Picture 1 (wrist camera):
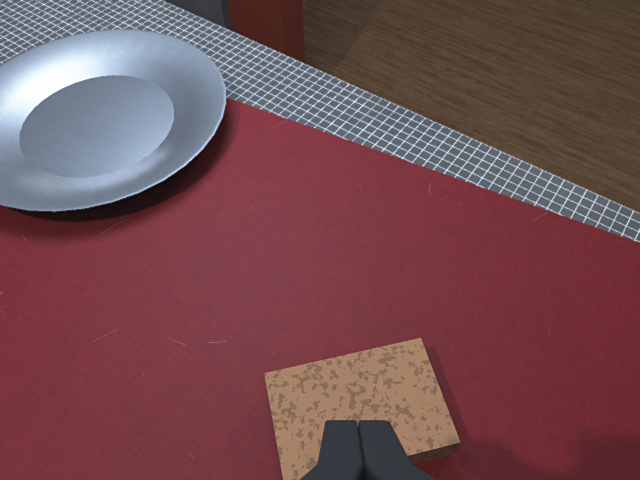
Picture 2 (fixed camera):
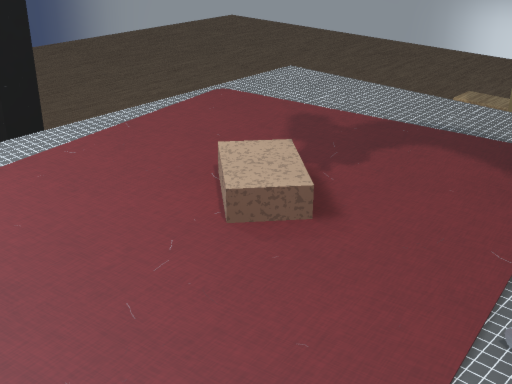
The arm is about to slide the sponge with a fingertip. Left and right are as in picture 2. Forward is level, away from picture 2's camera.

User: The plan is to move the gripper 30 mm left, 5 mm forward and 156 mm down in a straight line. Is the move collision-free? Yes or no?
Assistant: No
